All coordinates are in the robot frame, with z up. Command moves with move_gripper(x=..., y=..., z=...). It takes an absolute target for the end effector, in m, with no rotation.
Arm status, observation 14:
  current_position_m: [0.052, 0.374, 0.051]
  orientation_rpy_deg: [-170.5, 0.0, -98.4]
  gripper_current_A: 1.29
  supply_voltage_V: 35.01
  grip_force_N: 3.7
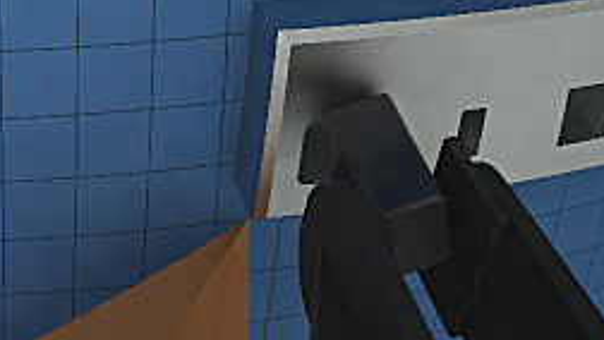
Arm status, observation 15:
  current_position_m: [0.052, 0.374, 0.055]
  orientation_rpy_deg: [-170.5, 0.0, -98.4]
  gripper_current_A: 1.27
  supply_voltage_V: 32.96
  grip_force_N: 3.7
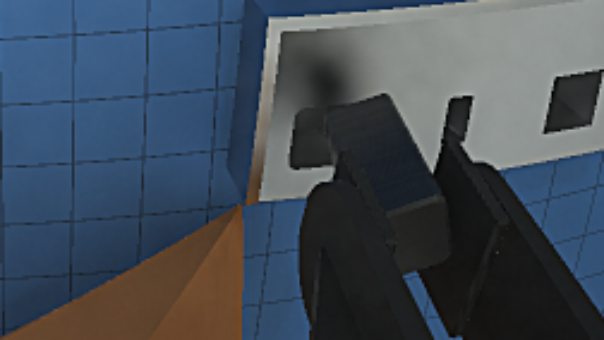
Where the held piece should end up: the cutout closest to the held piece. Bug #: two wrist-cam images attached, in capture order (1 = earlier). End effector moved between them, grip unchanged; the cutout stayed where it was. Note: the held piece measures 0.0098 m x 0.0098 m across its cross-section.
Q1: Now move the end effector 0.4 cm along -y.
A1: move_gripper(x=0.052, y=0.370, z=0.055)
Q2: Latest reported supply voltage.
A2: 32.96 V
